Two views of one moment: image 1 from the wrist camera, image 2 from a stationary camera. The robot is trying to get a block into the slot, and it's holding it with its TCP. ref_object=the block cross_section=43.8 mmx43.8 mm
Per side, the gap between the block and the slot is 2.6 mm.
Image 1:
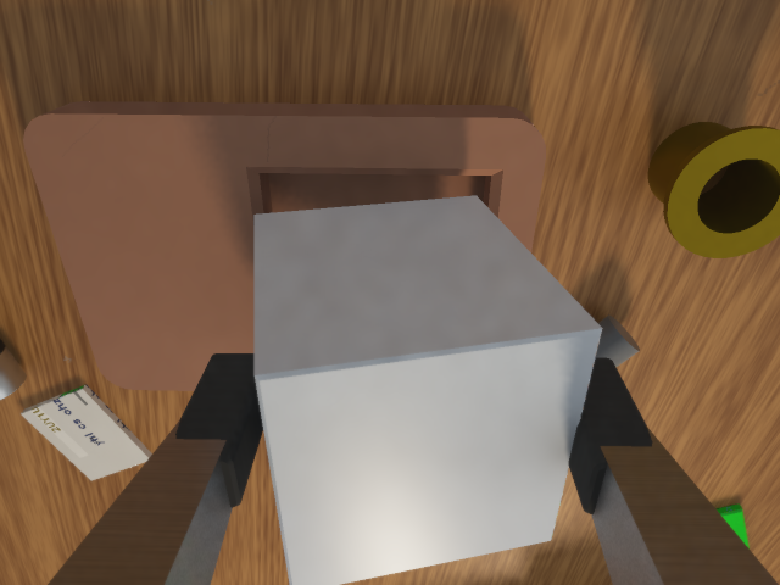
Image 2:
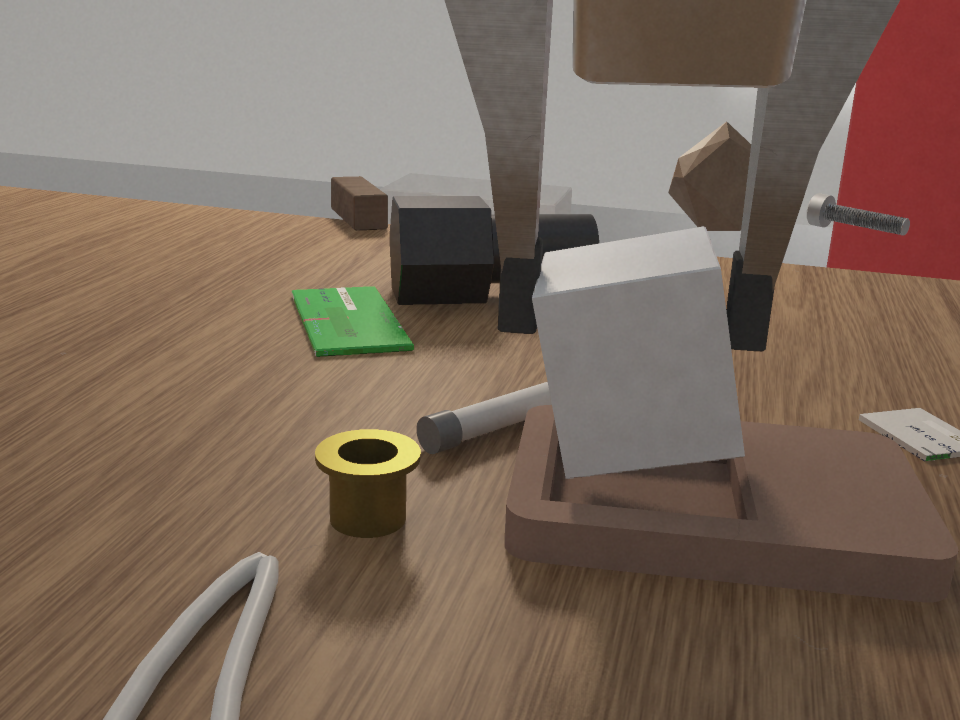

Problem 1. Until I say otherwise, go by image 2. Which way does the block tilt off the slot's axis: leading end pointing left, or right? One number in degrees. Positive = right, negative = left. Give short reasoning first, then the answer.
Leading end at (651, 433)
30 mm back along its center line: (634, 326)
If it were straight, that would be at (662, 326)
The difference has a component of 27.9 px left
At about 3.96 px/mm, that's 27.9 / 3.96 = 7.0 mm
Its tail end leans asin(7.0 / 30) = 13° that way, so its leading end points right
Answer: 13
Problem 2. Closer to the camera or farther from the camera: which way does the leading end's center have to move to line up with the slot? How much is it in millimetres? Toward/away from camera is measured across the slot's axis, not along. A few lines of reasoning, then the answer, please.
Image 2: leading end at (651, 433), slot at (646, 463)
Image 1: leading end at (371, 298), slot at (375, 280)
Let g be the gap along the axis, d the offset away from image 2's camera, and s the offset to the right in image 2
s ≈ 0.5 mm
In image 2 it looks 7.9 mm out along the axis: 0.9 g + 0.43 d = 7.9
In image 1 it looks 4.1 mm out along the axis: 0.5 g + 0.87 d + 0.03 s = 4.1
Solving: g = 9.0 mm, d = -0.5 mm
Answer: Farther, 0.5 mm
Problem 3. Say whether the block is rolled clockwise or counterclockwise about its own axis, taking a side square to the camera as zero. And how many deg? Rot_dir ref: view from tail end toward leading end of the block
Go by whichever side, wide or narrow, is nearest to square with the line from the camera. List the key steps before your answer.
Across its leading end, its midline runs from (571, 443) to (733, 422)
Square to the camera, that would run from (571, 444) to (733, 421)
So it's rolled about 2° clockwise
Answer: Clockwise, 2 deg
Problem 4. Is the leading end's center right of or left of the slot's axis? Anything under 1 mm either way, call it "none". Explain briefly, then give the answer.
Leading end at (651, 433), slot at (646, 463)
Gap along the axis ≈ 9.0 mm
Pushed straight in, it lands at (648, 464)
Its miss has a component of 1.9 px right
Scale that way ≈ 3.78 px/mm
Offset = 1.9 / 3.78 = 0.5 mm
Answer: none
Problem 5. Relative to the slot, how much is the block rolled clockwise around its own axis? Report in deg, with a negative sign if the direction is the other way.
0
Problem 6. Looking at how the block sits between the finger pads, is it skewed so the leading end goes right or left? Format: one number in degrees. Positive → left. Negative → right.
-14
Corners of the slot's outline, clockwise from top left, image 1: (256, 176), (492, 178), (473, 366), (279, 362)
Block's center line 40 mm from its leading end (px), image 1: (418, 434)
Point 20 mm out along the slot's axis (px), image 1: (370, 329)
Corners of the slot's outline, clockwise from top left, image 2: (560, 419), (730, 433), (749, 516), (549, 496)
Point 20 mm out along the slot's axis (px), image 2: (653, 394)
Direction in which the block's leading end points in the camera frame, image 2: [0.19, 0.93, 0.31]
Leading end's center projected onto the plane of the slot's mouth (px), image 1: (373, 278)
